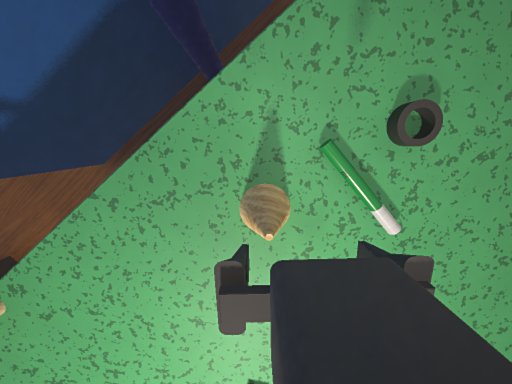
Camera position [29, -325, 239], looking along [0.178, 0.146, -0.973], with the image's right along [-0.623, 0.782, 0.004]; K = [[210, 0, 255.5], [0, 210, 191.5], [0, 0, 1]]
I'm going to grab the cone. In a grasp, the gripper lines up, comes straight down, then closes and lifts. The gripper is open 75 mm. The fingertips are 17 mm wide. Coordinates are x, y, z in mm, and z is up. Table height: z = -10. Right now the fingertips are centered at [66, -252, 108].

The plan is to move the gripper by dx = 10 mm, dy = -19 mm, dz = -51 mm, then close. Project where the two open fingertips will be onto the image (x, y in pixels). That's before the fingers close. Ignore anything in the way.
[227, 222] and [308, 220]

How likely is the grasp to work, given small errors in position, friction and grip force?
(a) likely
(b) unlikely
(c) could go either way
c
